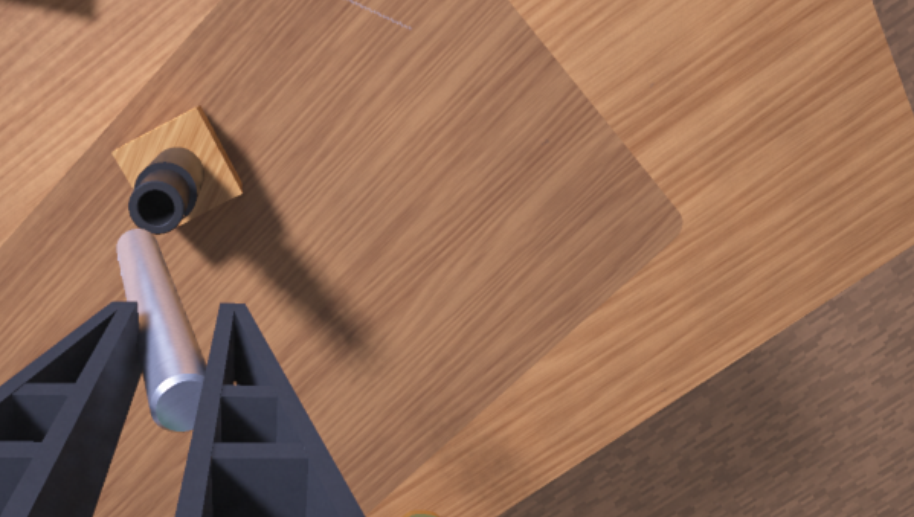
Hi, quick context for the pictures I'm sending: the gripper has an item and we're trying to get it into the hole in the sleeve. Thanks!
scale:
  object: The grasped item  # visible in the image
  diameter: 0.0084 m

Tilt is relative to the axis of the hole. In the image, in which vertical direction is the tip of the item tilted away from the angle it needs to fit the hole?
Up

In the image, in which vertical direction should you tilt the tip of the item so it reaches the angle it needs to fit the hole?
Down

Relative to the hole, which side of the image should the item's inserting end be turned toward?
Right

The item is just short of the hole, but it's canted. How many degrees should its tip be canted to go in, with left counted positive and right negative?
-14°

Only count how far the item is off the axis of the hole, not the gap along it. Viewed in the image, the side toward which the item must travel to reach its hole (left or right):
Left
